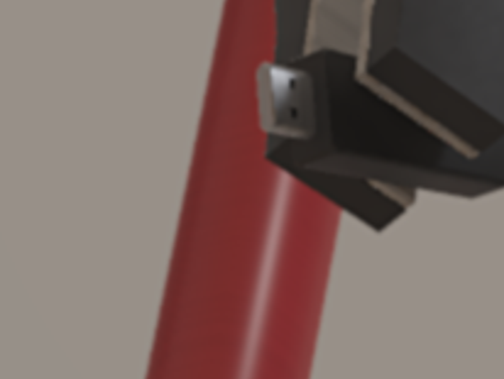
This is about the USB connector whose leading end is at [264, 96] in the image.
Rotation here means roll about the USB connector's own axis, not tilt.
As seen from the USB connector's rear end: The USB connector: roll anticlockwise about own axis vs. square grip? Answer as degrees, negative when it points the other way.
17
